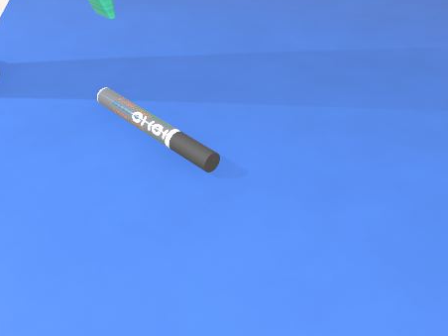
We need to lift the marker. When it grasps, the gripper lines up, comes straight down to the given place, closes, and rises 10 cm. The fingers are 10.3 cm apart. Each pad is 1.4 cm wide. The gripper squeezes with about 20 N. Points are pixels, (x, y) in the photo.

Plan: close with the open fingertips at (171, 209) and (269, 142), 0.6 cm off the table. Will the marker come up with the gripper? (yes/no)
no
